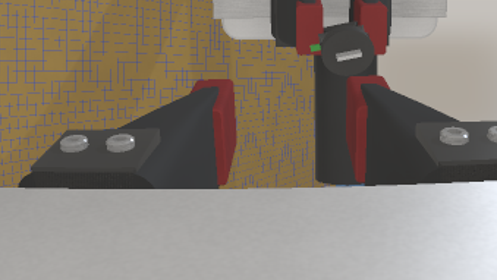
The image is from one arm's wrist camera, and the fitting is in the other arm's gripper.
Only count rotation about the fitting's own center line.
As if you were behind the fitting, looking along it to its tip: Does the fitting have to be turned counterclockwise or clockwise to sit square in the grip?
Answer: counterclockwise

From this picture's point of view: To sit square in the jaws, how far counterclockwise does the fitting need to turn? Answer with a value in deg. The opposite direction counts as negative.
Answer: -11

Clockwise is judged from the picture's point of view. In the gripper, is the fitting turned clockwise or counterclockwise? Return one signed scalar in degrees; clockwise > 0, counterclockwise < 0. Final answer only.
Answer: -11

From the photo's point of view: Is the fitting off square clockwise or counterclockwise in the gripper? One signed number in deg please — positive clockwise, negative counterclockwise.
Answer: -11
